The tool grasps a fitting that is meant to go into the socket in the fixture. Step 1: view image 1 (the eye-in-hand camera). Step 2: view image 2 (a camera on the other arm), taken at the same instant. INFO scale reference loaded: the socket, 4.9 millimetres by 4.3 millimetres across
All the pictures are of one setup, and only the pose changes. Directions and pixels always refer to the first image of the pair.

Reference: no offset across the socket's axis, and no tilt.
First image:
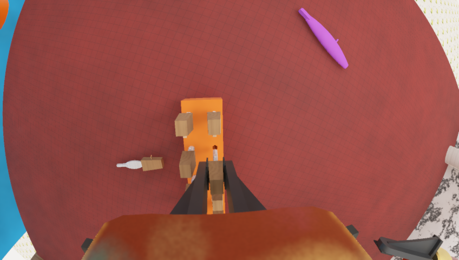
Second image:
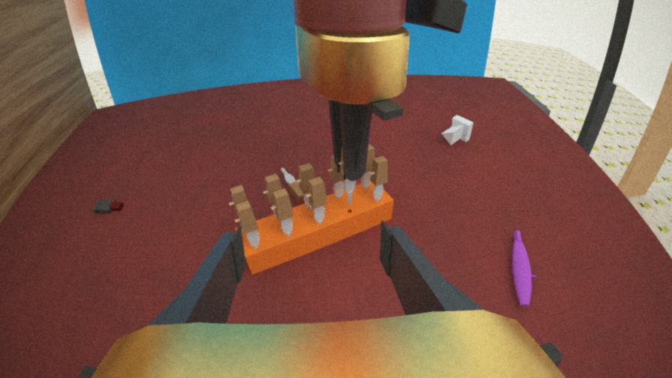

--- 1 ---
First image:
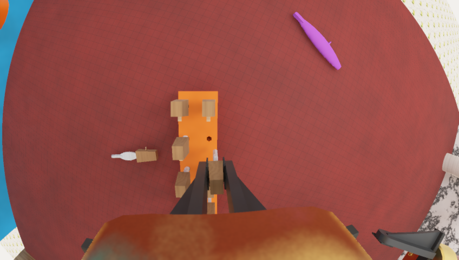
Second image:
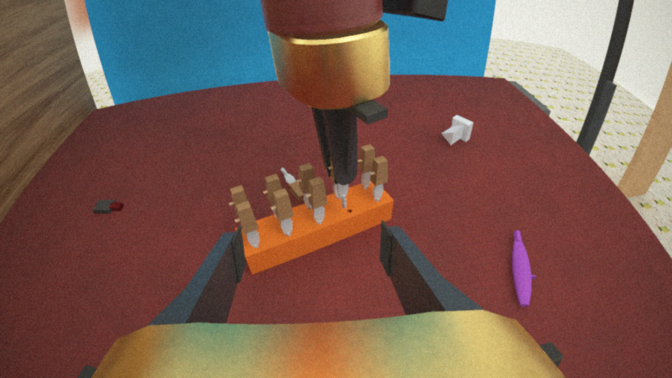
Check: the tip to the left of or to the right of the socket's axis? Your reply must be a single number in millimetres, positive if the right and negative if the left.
5.3

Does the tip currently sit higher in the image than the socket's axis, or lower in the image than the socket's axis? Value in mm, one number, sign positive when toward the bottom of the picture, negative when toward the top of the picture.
8.1
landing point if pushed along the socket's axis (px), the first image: (214, 147)
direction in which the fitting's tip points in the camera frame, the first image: [-0.09, -0.27, 0.96]

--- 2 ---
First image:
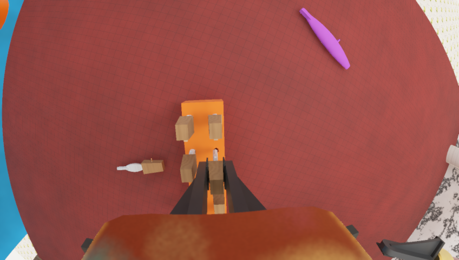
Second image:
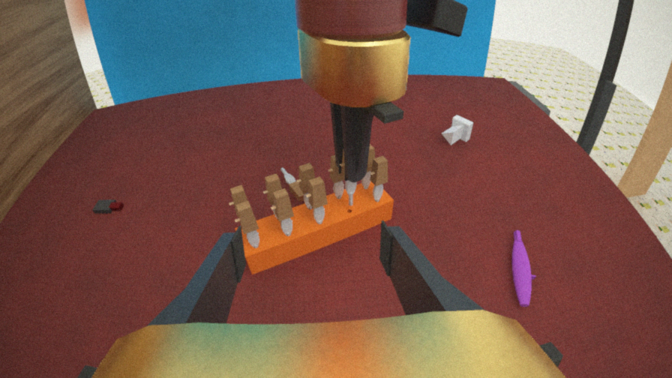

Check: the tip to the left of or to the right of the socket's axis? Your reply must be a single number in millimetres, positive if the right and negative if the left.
-1.0

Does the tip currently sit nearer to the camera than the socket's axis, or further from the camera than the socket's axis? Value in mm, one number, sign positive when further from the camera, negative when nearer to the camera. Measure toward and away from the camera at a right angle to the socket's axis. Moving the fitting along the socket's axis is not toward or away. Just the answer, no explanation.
-1.7
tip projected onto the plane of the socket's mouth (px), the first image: (215, 148)
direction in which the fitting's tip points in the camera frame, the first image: [-0.09, -0.27, 0.96]

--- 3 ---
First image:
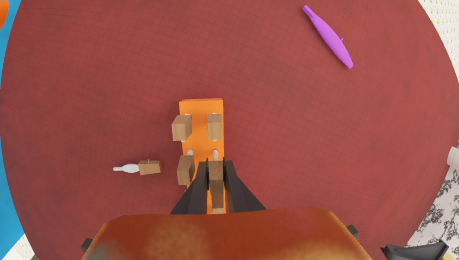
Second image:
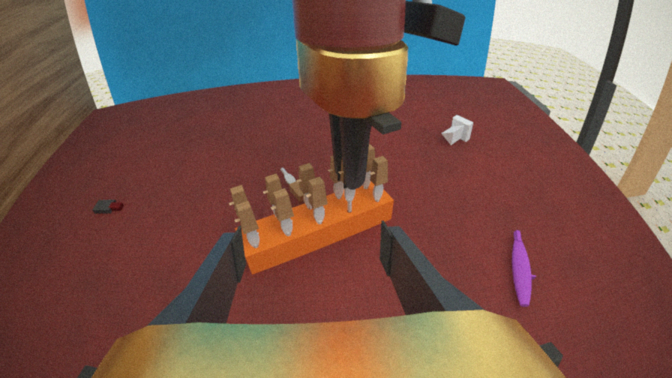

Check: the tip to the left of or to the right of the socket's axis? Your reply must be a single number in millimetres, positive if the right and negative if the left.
0.0

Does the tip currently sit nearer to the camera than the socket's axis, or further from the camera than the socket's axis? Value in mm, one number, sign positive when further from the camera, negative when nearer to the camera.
-0.1
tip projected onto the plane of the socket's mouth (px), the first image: (215, 151)
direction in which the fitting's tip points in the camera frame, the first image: [-0.09, -0.27, 0.96]

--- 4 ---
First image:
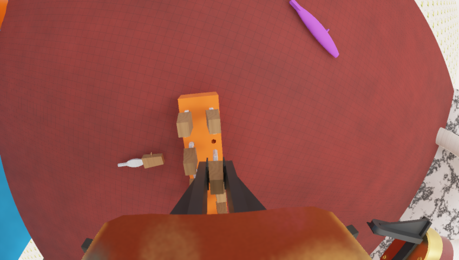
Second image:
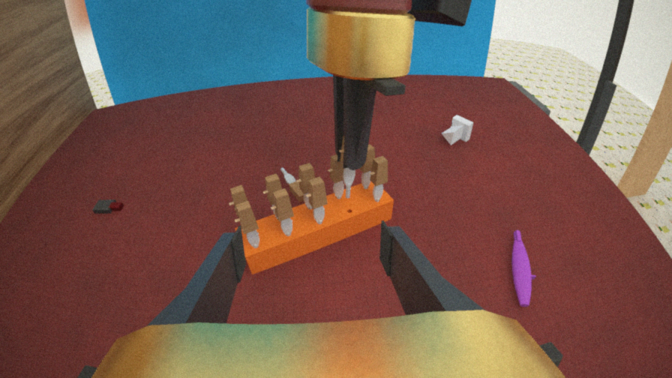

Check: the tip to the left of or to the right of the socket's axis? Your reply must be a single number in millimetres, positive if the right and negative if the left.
-0.3

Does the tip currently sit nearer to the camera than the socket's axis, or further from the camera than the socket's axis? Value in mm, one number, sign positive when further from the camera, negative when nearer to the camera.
1.8
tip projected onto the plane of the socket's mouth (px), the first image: (213, 143)
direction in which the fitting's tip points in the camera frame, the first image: [-0.09, -0.27, 0.96]

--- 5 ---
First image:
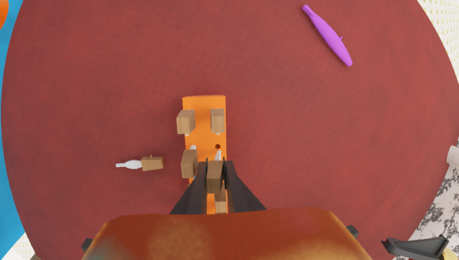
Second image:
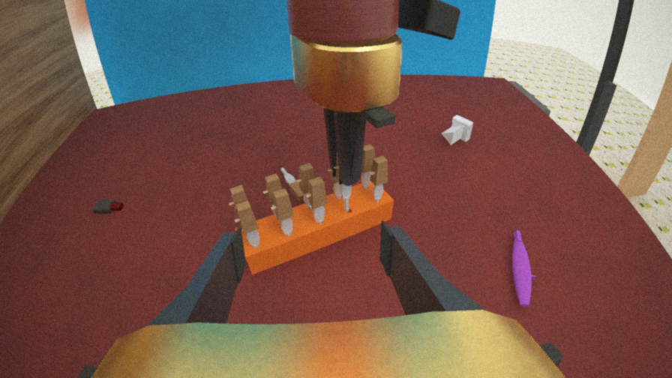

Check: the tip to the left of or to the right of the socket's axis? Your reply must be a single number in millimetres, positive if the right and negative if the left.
0.9

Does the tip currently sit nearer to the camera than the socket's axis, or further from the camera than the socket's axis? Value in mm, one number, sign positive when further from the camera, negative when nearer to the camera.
3.7
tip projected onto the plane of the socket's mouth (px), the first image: (219, 150)
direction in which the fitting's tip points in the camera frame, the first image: [0.00, -0.25, 0.97]
